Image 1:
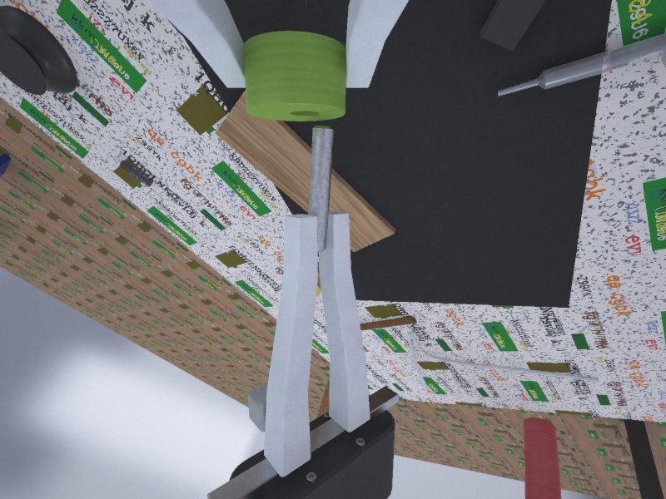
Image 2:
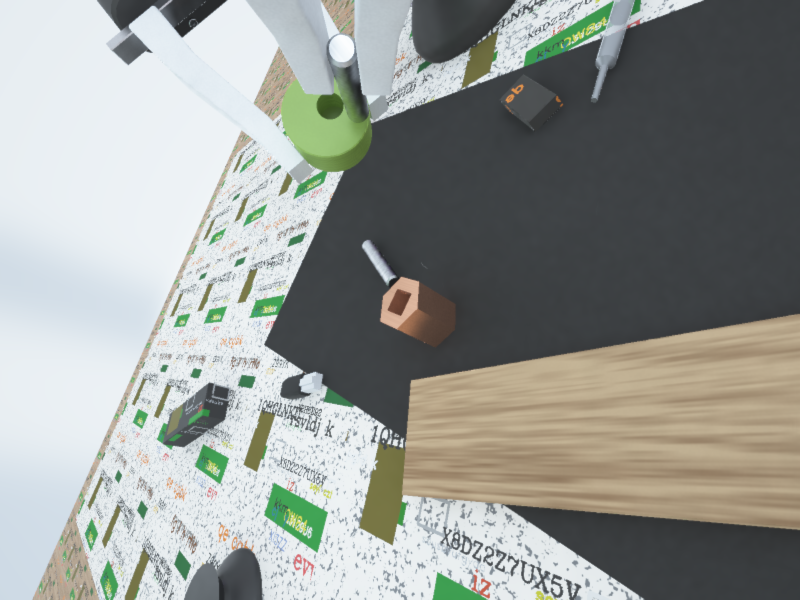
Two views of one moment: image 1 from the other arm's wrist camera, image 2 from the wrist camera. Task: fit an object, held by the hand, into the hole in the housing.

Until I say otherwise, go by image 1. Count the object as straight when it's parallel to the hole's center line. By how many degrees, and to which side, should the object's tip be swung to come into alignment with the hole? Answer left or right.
4.1 degrees, left
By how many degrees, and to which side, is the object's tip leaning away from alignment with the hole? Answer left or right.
4.1 degrees, right
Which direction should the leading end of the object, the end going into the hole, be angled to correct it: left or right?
left
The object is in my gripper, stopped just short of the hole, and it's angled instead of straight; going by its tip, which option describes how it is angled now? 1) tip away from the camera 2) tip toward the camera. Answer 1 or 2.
2
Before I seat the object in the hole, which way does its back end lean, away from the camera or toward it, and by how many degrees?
Away from the camera, by 4.8 degrees.
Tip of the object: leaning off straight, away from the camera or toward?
Toward
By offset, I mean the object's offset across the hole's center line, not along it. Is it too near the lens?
No
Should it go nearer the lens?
Yes
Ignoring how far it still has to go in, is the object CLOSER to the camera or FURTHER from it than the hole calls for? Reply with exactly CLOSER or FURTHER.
FURTHER
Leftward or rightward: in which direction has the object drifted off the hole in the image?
Rightward
